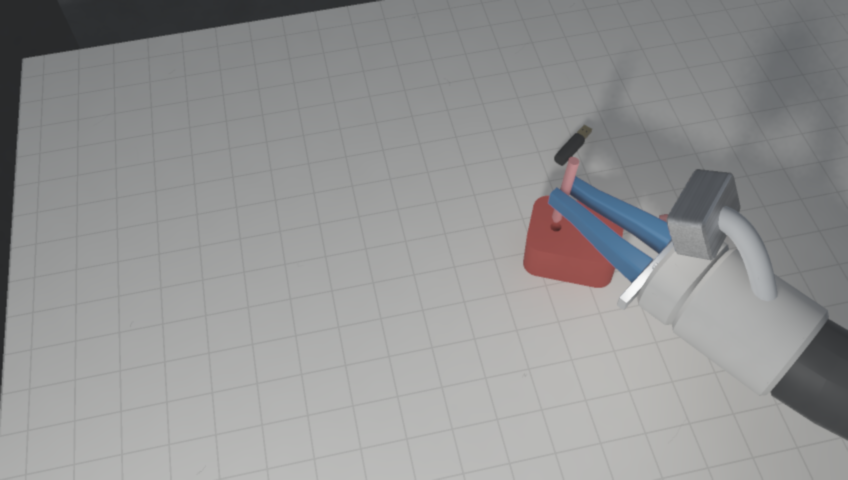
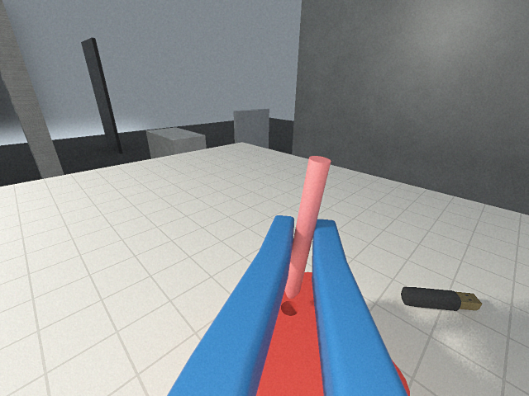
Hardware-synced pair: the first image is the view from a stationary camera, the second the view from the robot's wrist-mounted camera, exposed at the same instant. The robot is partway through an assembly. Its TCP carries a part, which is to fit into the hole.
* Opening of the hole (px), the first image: (555, 226)
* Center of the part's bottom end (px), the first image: (555, 220)
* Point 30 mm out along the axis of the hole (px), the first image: (560, 202)
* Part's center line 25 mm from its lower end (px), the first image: (562, 198)
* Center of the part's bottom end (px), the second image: (290, 295)
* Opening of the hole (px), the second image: (289, 308)
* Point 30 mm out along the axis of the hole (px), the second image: (294, 254)
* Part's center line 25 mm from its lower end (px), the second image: (300, 251)
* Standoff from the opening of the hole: 6.8 mm
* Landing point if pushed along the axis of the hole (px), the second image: (289, 306)
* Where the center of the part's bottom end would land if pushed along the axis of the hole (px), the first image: (554, 226)

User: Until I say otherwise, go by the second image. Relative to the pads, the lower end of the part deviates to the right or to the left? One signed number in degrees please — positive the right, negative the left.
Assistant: -6

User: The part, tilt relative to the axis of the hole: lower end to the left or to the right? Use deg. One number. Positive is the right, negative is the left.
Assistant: -5

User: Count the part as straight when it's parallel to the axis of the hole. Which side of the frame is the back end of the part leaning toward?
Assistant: Right

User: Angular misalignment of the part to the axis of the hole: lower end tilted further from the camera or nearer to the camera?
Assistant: Further

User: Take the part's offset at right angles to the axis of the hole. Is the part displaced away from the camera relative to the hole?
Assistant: Yes

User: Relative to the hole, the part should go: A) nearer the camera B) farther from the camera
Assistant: A
